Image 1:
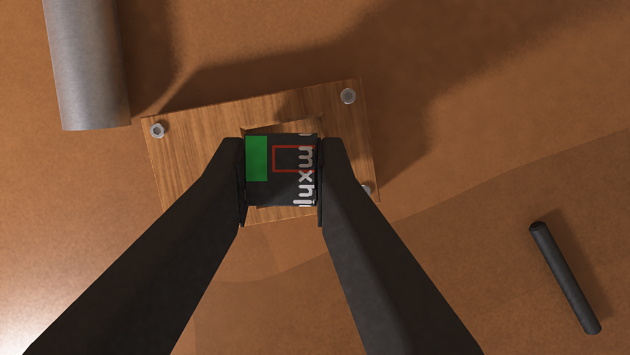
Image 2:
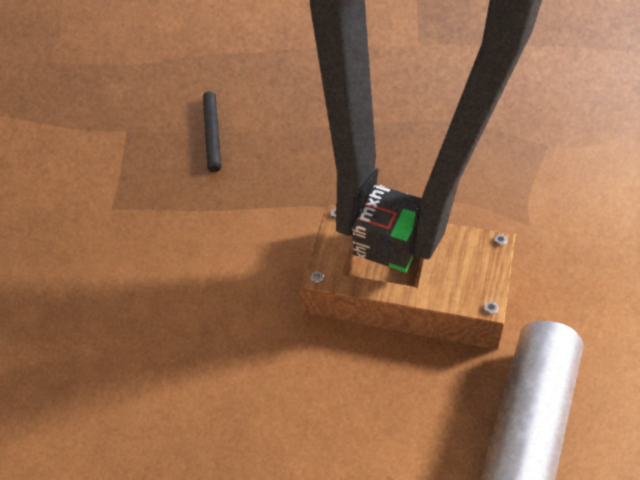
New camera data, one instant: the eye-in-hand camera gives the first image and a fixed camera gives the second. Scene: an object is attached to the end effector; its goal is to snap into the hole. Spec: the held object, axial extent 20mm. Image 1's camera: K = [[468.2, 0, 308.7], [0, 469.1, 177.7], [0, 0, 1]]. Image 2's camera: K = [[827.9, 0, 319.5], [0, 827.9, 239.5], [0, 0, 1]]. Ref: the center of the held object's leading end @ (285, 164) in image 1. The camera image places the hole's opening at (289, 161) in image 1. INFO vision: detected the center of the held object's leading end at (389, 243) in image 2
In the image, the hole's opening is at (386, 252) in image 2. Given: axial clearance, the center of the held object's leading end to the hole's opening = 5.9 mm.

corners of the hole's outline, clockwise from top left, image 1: (244, 130), (320, 116), (334, 191), (259, 204)
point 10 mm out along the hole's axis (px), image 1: (287, 166)
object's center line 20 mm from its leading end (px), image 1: (280, 170)
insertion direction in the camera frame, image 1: [0.02, -0.20, 0.98]
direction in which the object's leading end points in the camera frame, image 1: [0.03, -0.11, 0.99]
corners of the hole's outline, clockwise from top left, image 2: (360, 221), (426, 232), (414, 284), (345, 272)
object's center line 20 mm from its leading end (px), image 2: (390, 212)
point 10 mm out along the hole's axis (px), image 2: (387, 236)
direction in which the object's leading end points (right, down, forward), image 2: [0.05, 0.58, 0.82]
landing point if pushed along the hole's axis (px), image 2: (389, 252)
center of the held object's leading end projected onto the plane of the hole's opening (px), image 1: (286, 161)

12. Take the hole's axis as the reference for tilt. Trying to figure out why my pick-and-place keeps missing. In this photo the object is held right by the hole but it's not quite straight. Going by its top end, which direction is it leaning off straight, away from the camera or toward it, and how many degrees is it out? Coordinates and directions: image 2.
Toward the camera, 5°

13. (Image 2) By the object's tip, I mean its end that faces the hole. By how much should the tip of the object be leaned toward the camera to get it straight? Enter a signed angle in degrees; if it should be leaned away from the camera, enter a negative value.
5°

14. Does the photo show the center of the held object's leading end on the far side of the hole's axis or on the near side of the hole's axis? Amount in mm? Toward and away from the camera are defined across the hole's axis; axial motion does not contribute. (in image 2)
near side, 0.2 mm

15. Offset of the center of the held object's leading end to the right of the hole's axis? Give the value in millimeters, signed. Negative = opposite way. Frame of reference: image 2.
1.0

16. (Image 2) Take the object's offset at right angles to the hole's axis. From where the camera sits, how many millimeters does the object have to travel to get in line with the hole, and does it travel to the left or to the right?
1.0 mm, to the left

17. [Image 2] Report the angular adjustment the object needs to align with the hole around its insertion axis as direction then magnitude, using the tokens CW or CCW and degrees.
CCW 10

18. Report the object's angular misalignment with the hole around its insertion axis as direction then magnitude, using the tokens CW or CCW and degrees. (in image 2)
CW 10
